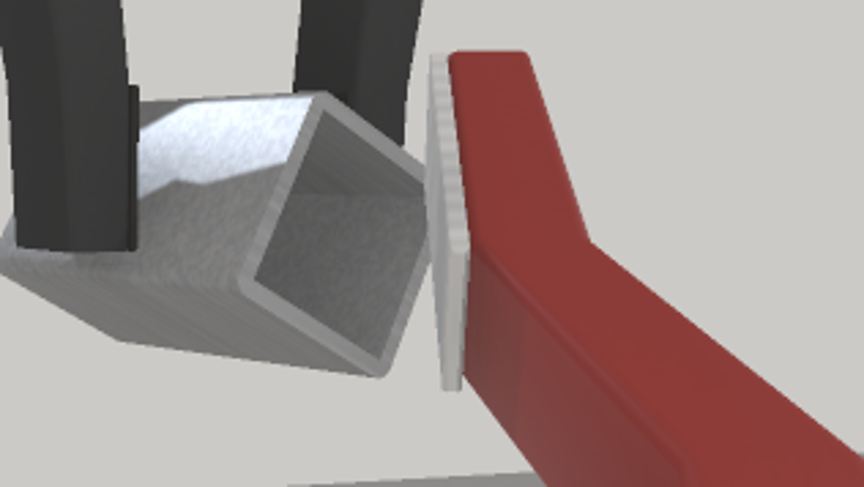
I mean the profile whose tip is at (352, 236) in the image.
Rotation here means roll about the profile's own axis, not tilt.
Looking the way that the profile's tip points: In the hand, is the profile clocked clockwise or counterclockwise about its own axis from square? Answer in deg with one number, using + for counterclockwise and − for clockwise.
+28
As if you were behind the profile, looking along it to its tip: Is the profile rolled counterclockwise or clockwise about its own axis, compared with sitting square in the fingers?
Counterclockwise
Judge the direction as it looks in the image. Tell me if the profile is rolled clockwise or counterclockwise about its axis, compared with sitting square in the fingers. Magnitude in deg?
Clockwise, 28°
